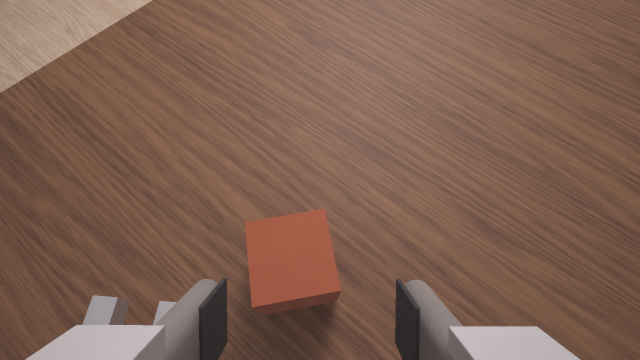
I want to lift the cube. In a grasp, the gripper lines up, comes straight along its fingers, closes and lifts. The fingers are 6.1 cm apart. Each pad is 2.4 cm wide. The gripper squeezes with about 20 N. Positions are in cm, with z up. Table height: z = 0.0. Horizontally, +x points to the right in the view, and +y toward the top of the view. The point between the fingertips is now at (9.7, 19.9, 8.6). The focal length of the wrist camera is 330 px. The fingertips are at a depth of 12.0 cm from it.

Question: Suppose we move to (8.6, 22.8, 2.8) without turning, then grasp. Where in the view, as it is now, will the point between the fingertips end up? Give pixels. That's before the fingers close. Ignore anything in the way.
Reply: (295, 264)

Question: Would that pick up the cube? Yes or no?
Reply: Yes
